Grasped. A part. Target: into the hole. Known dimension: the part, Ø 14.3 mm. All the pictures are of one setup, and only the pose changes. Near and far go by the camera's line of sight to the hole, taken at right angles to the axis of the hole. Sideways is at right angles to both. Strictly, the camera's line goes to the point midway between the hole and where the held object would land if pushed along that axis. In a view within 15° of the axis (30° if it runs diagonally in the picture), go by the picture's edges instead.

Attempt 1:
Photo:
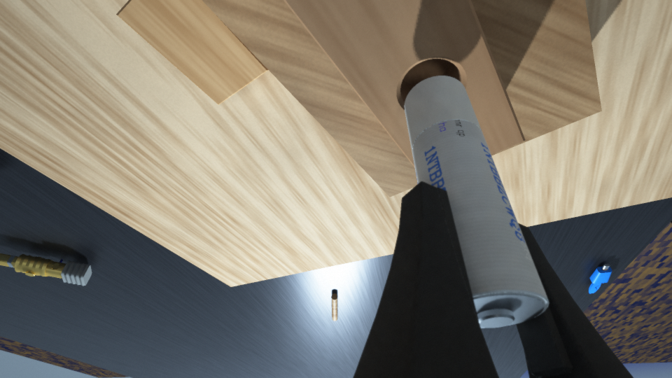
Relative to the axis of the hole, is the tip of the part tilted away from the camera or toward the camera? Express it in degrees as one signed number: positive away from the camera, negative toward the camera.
0.0
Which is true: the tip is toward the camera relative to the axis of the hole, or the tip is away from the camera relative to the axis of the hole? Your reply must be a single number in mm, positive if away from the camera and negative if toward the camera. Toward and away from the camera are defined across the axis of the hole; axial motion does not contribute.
0.0
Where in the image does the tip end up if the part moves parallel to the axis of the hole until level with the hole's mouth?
(431, 89)
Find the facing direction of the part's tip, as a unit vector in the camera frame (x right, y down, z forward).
[0.02, -0.77, 0.64]

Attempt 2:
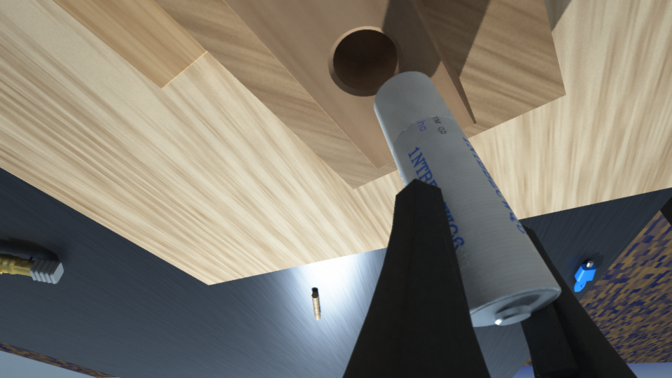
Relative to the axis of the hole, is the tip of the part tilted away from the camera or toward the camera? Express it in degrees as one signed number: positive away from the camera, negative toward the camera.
-3.7
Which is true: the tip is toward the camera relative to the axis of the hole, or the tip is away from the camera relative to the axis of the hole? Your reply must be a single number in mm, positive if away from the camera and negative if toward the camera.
7.9
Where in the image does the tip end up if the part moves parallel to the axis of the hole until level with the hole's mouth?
(401, 88)
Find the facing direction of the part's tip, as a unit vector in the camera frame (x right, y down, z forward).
[-0.18, -0.77, 0.61]

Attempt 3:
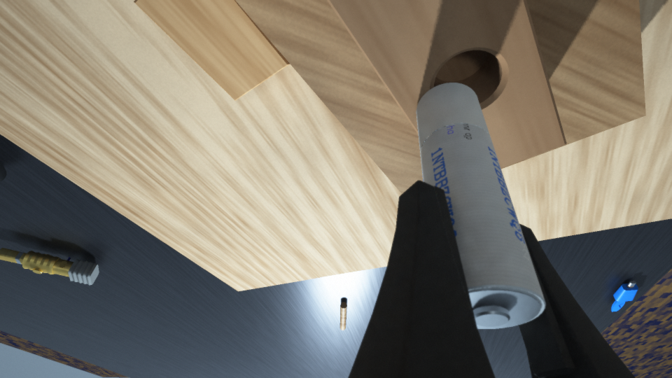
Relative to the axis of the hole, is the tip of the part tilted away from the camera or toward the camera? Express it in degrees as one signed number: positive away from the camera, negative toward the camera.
2.4
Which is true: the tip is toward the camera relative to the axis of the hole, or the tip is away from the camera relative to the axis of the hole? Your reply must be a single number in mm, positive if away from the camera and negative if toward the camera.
4.1
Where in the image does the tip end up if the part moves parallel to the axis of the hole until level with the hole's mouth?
(446, 107)
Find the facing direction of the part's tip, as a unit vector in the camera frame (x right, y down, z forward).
[0.10, -0.74, 0.67]

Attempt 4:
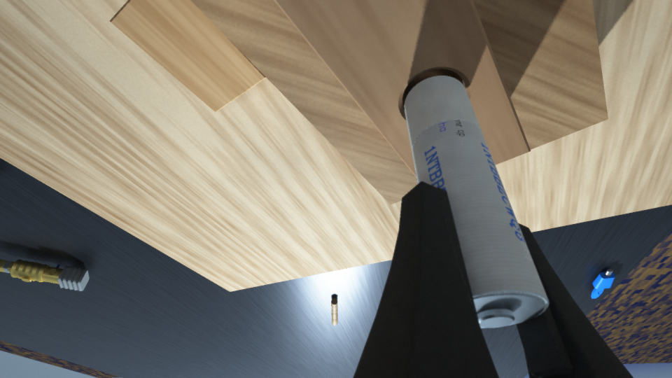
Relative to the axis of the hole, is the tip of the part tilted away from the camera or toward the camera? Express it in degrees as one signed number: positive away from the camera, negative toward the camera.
0.0
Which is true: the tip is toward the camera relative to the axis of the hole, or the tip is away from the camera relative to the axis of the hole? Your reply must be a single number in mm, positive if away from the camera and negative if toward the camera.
0.0
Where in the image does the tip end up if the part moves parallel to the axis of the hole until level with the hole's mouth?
(434, 99)
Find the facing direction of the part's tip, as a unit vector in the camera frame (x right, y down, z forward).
[0.02, -0.77, 0.64]

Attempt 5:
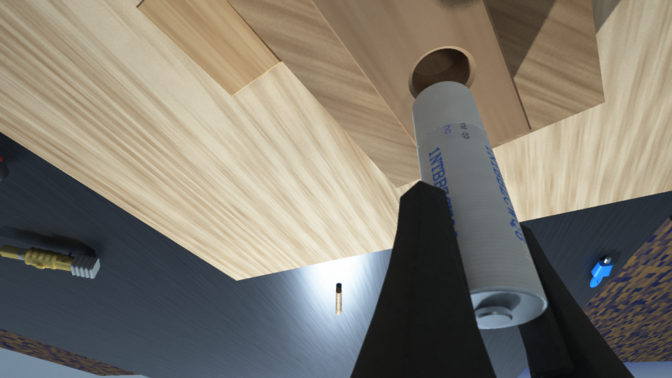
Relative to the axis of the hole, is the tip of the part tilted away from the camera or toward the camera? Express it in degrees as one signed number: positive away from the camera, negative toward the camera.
3.4
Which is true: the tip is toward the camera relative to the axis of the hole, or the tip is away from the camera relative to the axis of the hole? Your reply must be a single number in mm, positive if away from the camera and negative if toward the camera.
0.6
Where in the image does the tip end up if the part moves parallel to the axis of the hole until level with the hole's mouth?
(435, 82)
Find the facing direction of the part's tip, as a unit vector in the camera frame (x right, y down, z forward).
[0.07, -0.74, 0.66]

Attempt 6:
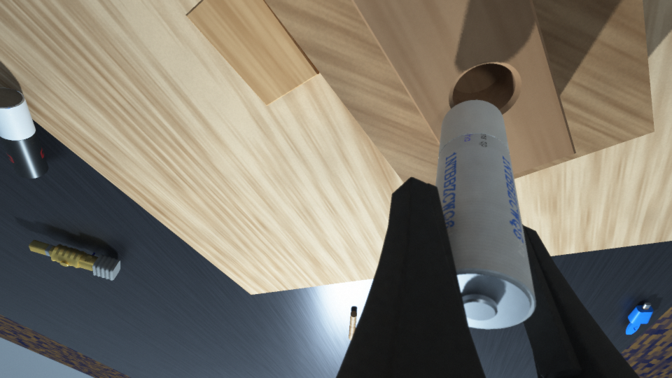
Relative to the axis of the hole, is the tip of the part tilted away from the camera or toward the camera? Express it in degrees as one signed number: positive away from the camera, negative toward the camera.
9.2
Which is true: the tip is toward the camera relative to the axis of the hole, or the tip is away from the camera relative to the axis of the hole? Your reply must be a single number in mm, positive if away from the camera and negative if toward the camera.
3.0
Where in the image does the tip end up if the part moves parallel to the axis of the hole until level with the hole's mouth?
(467, 110)
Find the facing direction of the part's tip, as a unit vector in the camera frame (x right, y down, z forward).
[0.27, -0.64, 0.72]
